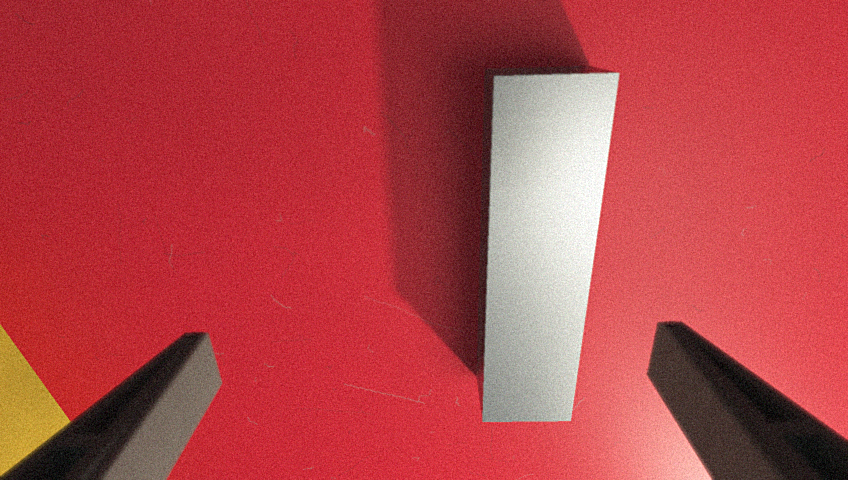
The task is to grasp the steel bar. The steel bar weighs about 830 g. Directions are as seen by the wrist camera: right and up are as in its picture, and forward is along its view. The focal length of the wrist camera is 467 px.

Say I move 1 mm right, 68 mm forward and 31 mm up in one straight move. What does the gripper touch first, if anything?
The steel bar
